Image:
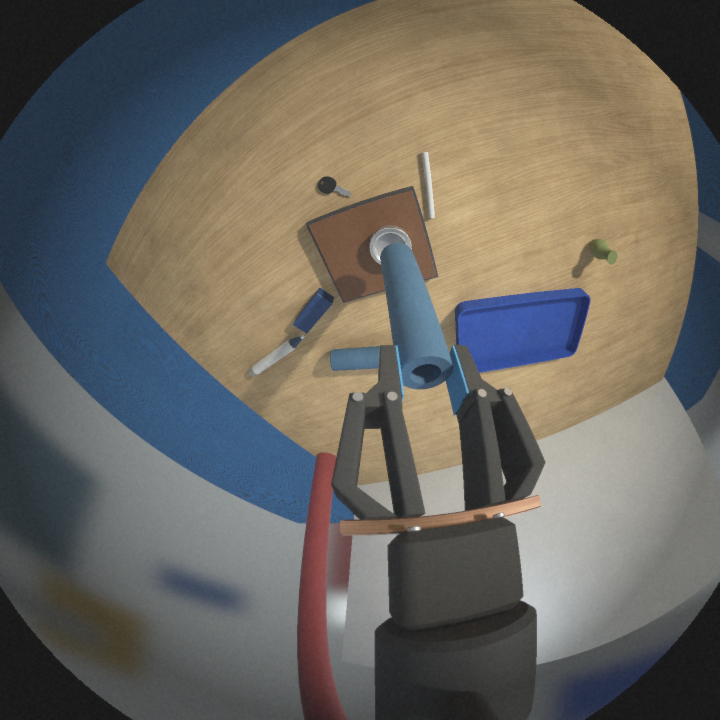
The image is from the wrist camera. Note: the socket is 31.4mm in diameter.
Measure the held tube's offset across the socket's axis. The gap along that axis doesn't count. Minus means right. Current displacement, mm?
-4.6 mm

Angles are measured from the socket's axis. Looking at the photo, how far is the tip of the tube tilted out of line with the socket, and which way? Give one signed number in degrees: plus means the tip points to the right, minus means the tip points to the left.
-3°

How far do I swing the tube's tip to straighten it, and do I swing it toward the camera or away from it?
7°, away from the camera
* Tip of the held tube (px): [396, 257]
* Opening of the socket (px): [390, 248]
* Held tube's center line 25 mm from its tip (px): [400, 270]
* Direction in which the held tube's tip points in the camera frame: [-0.01, -0.76, 0.65]
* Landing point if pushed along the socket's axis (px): [395, 248]
